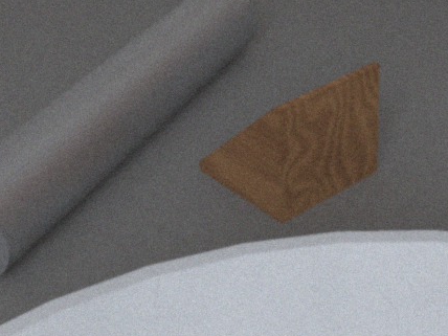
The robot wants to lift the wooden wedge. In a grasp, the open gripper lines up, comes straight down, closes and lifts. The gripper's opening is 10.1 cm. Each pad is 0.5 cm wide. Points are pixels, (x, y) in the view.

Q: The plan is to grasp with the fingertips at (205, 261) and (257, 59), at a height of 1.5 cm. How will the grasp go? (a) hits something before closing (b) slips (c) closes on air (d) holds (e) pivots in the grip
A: b
